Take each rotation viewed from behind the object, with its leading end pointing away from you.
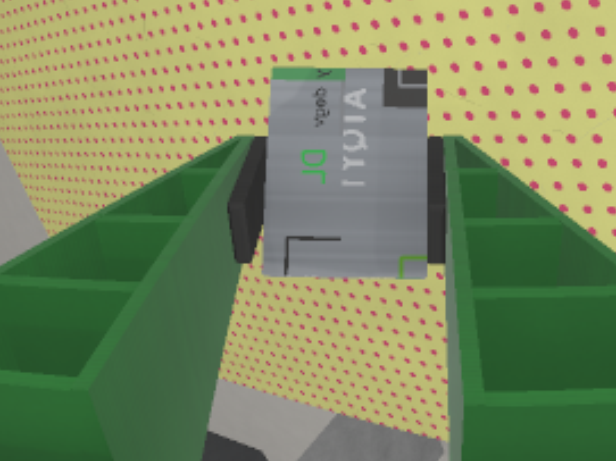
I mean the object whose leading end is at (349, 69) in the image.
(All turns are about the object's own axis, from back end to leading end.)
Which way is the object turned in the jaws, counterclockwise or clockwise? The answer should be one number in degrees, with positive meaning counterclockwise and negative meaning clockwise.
-3
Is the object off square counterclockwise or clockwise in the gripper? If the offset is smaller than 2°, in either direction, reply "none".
Clockwise
